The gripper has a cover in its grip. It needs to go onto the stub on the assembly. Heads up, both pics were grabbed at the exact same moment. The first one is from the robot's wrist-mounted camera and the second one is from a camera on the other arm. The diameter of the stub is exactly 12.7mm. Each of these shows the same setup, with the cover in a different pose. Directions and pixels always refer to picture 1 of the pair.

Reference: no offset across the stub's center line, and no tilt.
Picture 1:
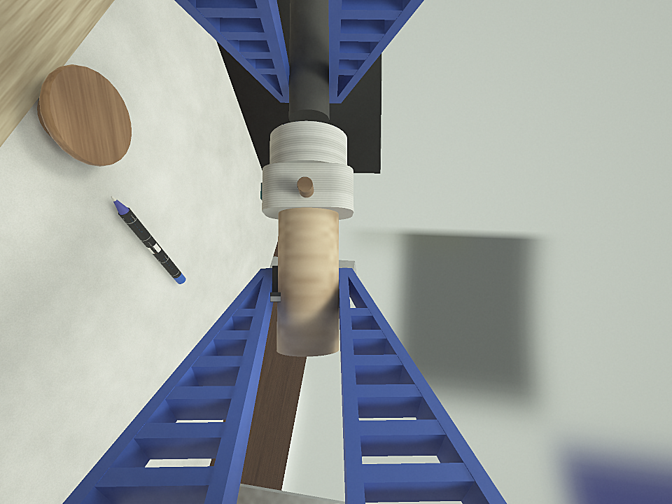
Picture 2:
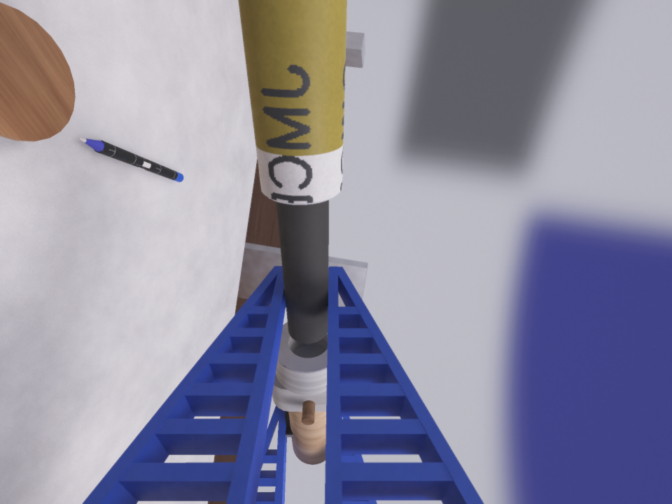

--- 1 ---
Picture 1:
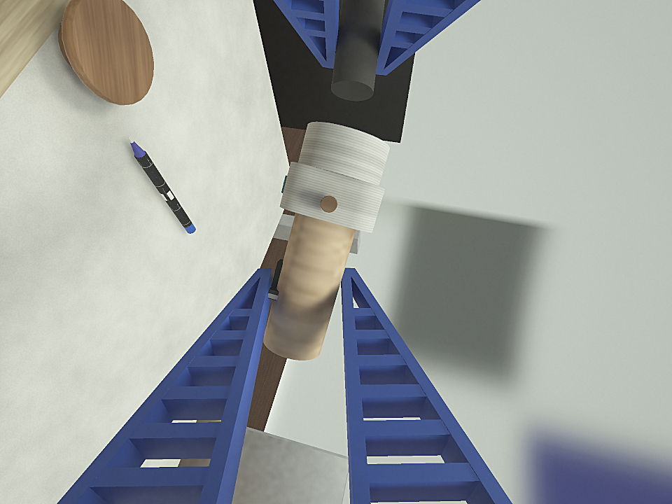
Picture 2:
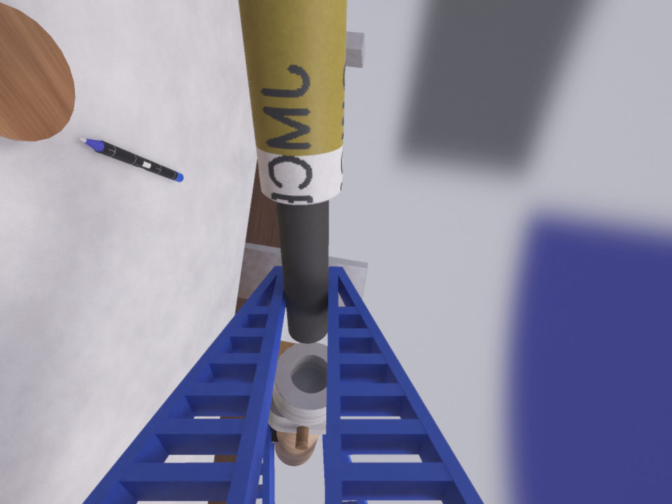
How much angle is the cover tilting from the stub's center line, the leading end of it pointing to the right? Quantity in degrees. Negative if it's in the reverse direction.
9

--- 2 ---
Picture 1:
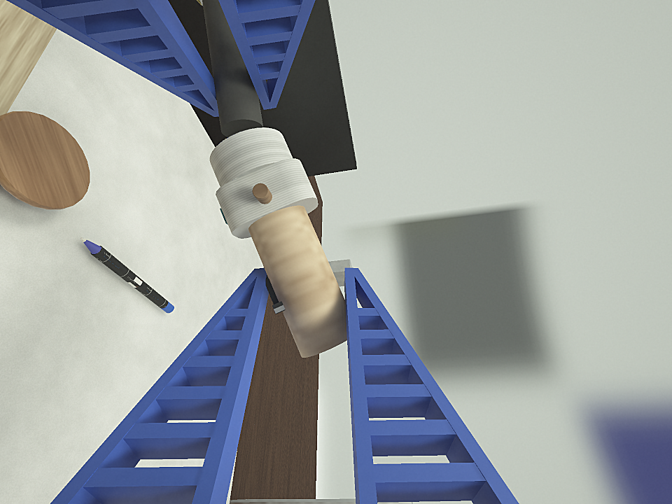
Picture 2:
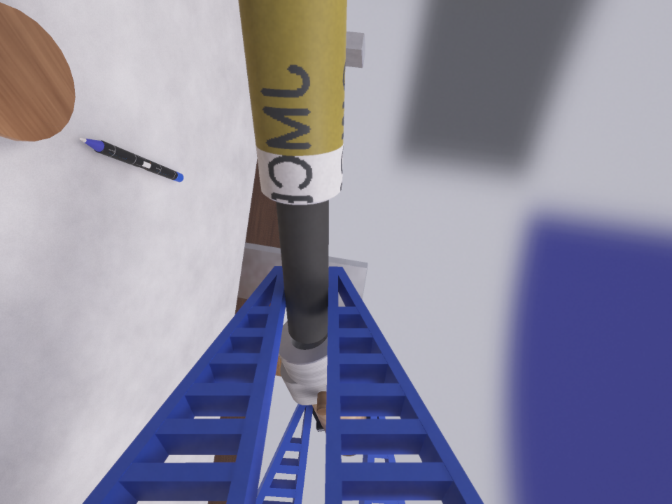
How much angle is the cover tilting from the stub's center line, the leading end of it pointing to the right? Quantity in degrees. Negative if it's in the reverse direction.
-14

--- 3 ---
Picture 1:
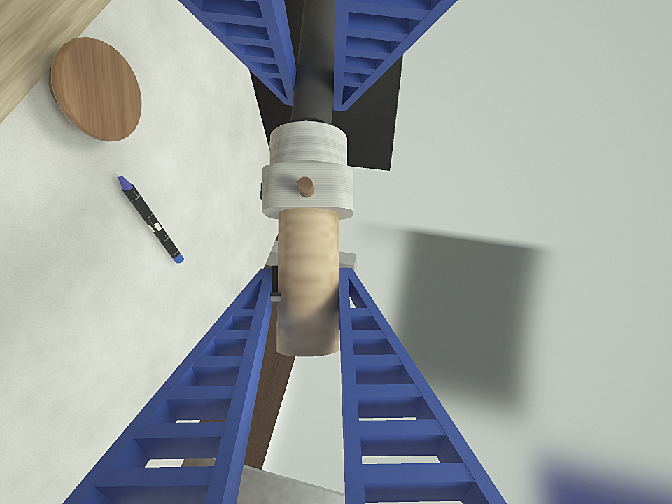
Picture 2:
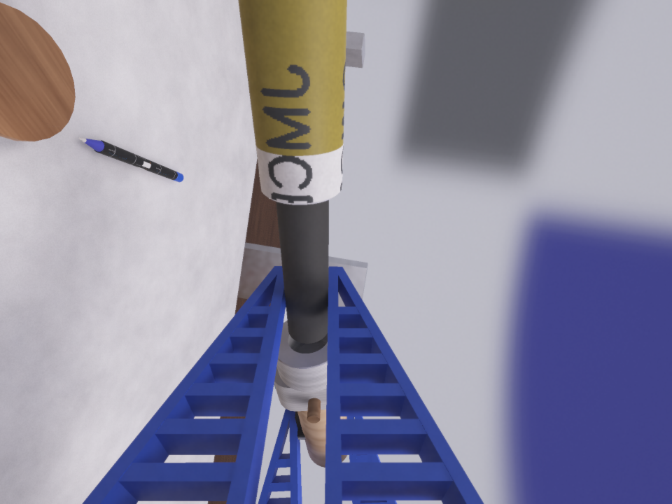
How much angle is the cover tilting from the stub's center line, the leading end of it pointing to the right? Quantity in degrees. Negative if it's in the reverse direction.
-6

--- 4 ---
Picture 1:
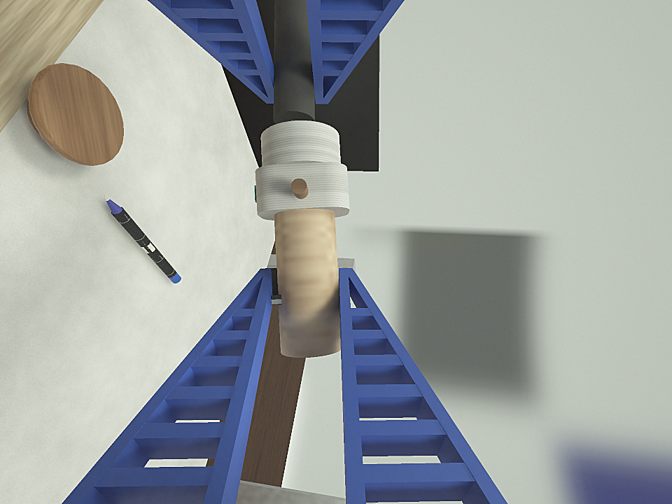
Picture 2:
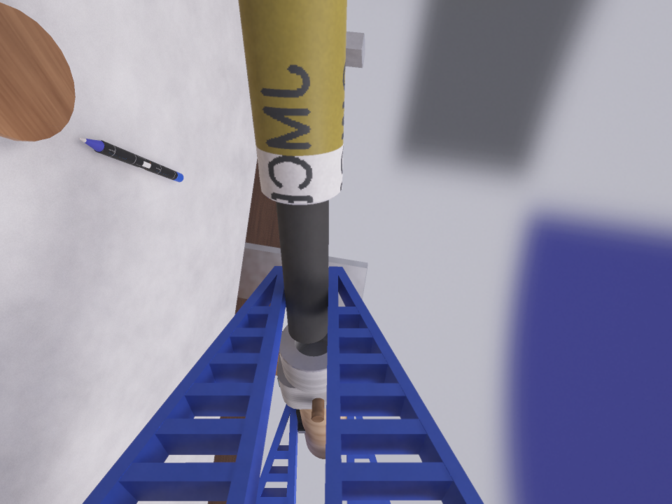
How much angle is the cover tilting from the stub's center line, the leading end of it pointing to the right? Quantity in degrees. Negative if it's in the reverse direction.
-3

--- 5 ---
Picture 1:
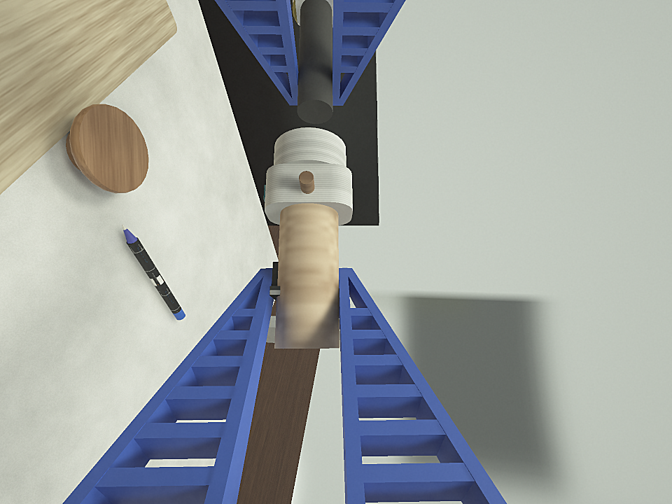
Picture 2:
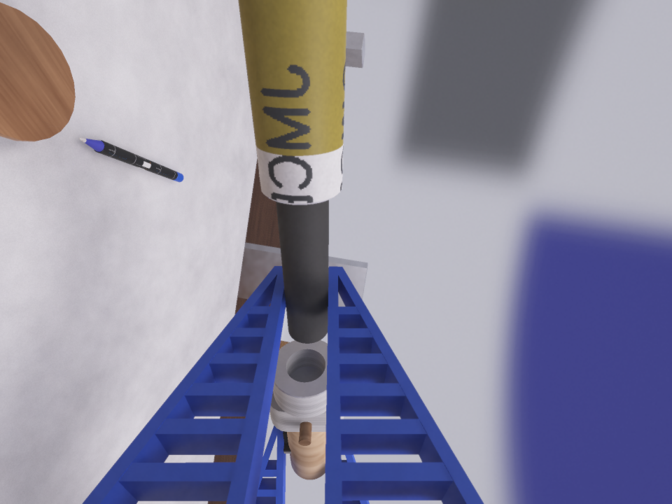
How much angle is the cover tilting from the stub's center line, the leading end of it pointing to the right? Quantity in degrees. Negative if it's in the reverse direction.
0
